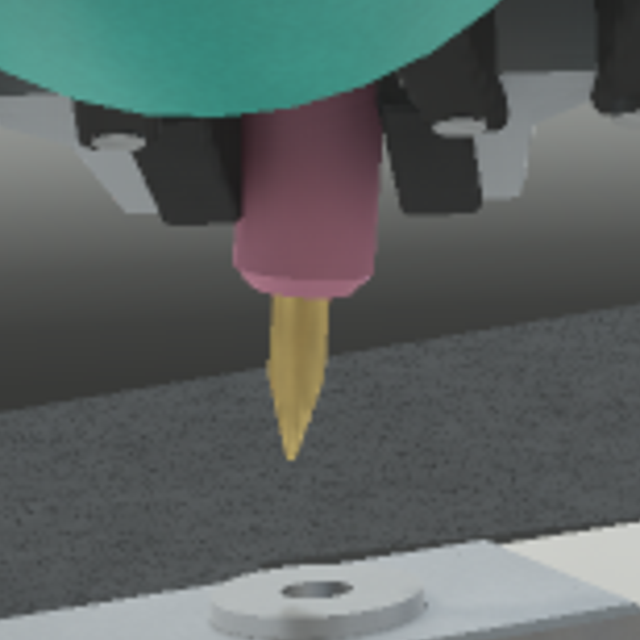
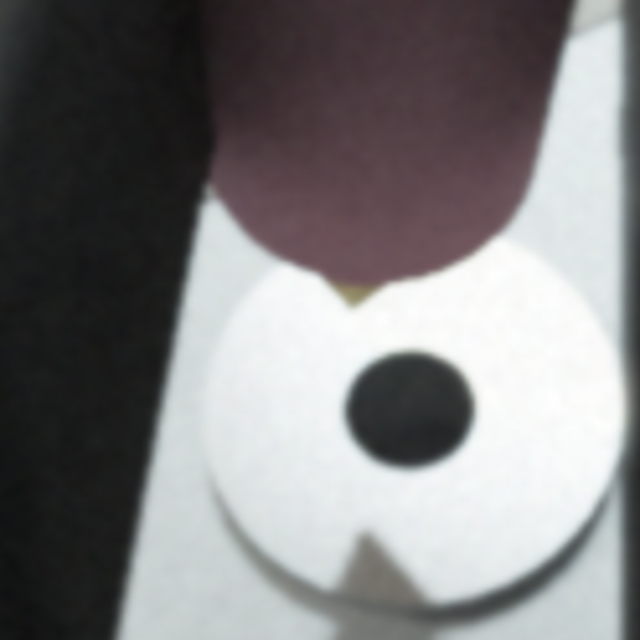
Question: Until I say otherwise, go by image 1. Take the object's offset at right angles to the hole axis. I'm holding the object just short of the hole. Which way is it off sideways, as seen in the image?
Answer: Left.

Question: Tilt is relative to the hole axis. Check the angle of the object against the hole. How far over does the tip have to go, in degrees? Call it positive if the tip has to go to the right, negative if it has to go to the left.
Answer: +7.0°

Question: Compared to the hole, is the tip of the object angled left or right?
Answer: Left.

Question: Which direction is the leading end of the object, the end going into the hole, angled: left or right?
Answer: left
